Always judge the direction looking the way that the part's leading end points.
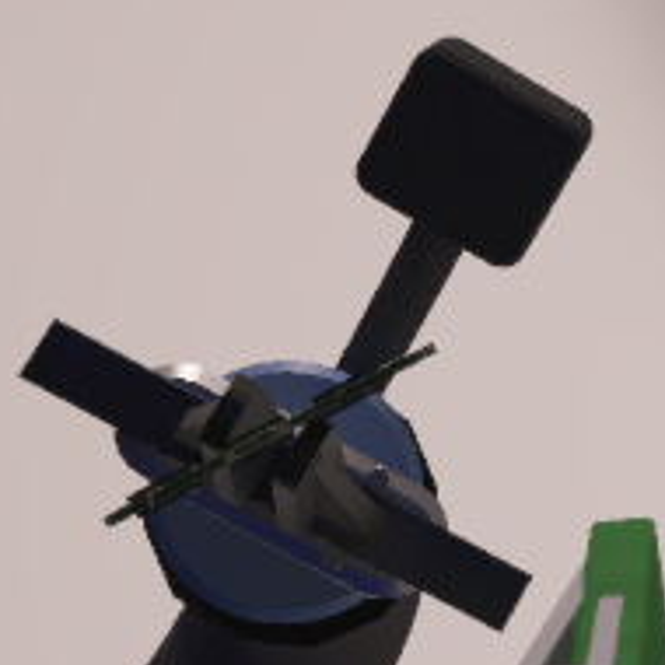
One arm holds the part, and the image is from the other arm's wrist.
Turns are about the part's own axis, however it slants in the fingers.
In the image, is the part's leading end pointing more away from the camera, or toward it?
toward
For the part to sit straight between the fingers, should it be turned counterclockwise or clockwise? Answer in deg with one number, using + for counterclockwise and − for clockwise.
-31
